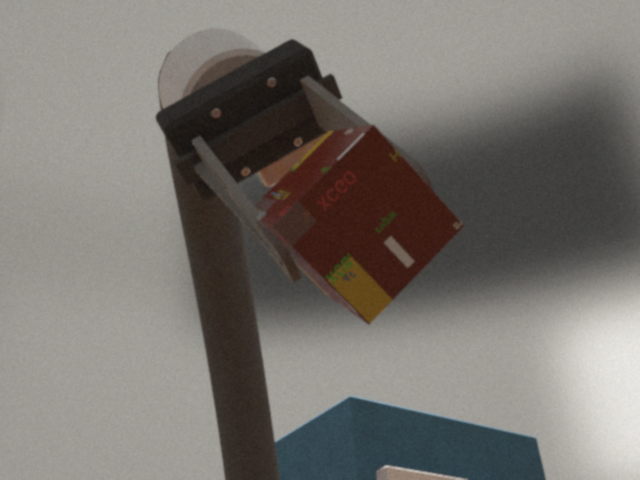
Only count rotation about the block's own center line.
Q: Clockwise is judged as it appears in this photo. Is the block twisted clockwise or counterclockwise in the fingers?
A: counterclockwise
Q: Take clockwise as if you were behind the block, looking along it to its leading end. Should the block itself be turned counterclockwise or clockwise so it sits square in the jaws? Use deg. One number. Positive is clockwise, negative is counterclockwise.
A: -15
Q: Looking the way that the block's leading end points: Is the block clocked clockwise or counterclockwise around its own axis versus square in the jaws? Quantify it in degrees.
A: clockwise, 15 degrees
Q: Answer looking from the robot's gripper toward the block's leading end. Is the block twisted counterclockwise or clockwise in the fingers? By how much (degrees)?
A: clockwise, 15 degrees
